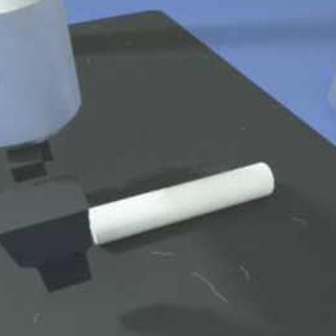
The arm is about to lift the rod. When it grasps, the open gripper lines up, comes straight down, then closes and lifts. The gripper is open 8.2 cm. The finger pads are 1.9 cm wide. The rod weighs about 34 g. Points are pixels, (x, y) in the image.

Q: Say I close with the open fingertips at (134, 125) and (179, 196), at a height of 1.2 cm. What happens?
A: A finger hits the rod on the way in.
